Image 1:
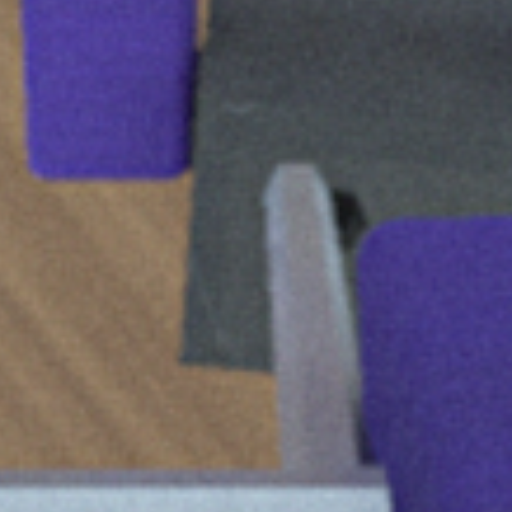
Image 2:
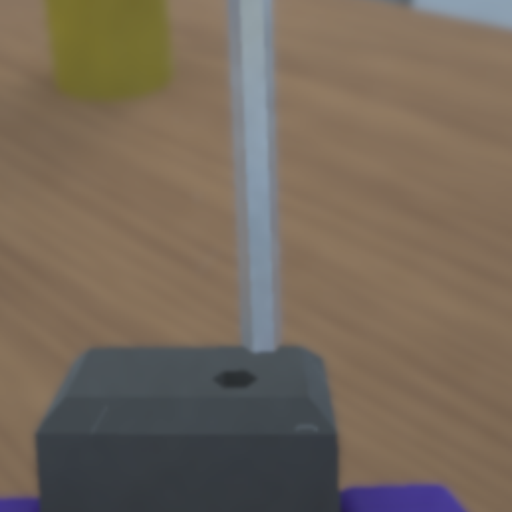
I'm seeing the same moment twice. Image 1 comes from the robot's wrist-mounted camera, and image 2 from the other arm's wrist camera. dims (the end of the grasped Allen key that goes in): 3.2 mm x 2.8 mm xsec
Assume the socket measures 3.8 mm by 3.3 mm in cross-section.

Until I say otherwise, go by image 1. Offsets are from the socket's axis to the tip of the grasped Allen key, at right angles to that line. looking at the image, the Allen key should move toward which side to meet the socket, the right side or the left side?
the right side
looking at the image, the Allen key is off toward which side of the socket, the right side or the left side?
the left side
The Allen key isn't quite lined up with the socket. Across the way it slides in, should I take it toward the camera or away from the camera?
away
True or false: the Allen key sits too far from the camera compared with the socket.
False
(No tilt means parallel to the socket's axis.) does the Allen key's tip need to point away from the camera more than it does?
no
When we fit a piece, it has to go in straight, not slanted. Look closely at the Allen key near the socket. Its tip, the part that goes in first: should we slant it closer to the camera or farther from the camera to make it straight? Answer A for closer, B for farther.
A
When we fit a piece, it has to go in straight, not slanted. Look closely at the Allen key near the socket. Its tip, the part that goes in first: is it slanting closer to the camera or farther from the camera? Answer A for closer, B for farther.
B
